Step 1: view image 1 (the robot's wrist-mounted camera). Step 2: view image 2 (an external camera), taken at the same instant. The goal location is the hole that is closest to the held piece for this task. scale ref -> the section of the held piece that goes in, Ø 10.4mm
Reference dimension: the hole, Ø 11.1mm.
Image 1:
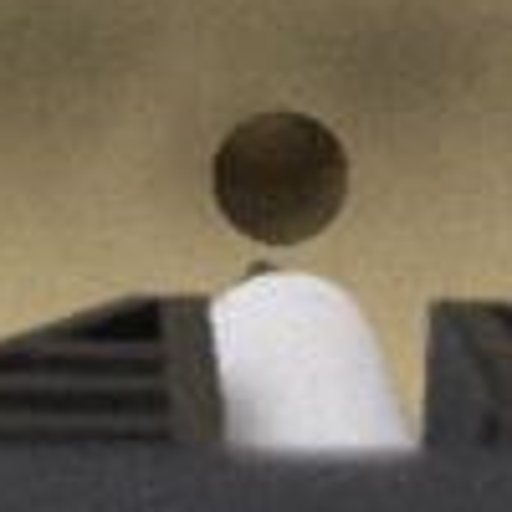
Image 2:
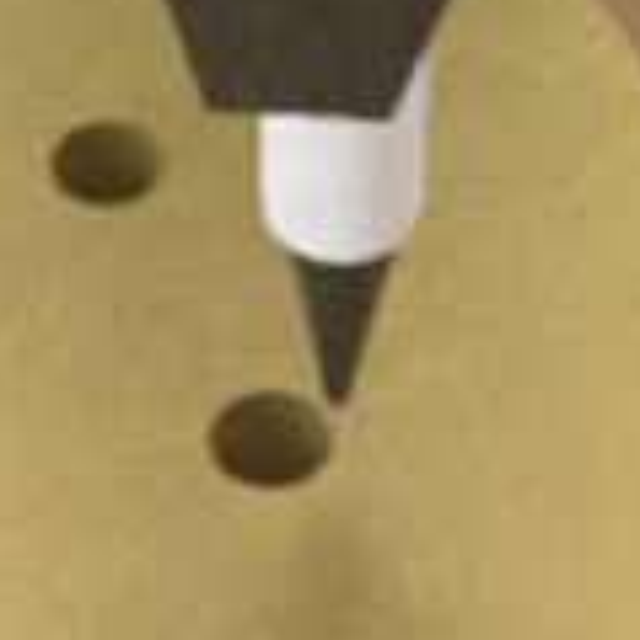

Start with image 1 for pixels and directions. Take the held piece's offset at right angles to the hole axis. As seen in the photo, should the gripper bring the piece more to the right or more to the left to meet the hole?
It should bring it more to the right.

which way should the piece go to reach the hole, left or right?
right

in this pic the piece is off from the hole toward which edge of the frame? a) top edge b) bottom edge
b

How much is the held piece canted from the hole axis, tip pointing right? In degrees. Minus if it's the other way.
0
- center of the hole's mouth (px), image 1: (280, 178)
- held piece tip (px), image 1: (261, 273)
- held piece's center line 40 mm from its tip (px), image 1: (304, 432)
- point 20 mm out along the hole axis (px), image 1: (302, 229)
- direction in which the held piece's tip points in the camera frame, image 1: [0.02, -0.27, 0.96]
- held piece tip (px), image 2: (337, 398)
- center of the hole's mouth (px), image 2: (270, 439)
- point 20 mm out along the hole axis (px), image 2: (268, 292)
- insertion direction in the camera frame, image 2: [0.02, 0.62, 0.78]
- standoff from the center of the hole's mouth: 9 mm
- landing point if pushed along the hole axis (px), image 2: (336, 460)
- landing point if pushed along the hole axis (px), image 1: (253, 249)
